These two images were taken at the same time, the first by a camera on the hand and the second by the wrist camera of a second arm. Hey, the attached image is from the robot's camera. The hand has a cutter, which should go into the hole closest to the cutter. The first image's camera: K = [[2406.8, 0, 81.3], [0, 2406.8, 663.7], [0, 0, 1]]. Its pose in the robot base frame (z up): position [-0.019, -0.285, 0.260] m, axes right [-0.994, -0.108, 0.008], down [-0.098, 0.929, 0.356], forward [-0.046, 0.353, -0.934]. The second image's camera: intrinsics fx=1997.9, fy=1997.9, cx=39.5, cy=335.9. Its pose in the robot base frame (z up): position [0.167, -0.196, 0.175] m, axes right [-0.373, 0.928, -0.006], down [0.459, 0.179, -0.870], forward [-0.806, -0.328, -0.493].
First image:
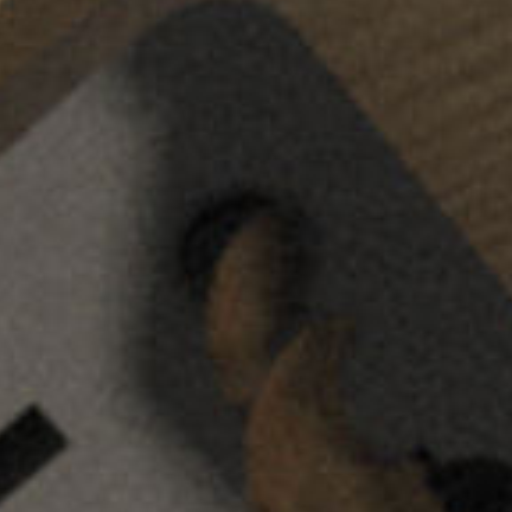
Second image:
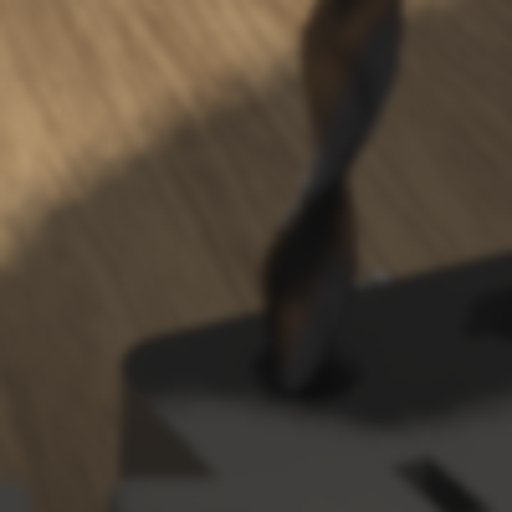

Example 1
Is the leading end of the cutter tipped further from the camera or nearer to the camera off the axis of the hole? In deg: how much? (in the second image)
1° nearer

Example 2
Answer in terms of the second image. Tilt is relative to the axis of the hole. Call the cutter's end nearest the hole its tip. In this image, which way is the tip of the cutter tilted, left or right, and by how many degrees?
Left, 6 degrees

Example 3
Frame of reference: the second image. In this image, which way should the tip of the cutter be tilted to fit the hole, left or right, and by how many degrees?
Right, 6 degrees

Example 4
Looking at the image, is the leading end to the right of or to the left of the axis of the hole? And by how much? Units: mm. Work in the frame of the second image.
2.0 mm left

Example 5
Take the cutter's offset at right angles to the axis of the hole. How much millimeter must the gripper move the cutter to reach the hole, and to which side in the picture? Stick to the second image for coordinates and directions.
2.0 mm to the right

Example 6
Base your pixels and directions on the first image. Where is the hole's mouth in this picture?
(244, 262)

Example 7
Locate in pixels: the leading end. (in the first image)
(246, 240)

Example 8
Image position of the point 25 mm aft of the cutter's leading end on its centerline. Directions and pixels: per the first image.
(279, 334)

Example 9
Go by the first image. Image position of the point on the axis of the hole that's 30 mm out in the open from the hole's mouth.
(273, 341)

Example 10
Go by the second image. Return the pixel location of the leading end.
(290, 366)

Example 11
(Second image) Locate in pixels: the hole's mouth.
(306, 371)

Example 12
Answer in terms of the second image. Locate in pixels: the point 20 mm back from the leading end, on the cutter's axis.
(318, 219)

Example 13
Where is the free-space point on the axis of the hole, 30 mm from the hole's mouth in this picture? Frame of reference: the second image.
(321, 146)

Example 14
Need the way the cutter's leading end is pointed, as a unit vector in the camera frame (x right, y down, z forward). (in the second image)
[-0.10, 0.87, 0.48]

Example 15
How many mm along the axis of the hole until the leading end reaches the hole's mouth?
0.4 mm

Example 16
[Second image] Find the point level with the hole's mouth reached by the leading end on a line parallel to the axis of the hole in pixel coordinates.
(290, 369)

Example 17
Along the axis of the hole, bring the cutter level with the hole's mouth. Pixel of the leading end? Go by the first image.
(245, 239)

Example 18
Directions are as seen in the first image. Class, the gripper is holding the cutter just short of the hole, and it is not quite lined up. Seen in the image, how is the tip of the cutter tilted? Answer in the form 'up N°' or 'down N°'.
up 6°
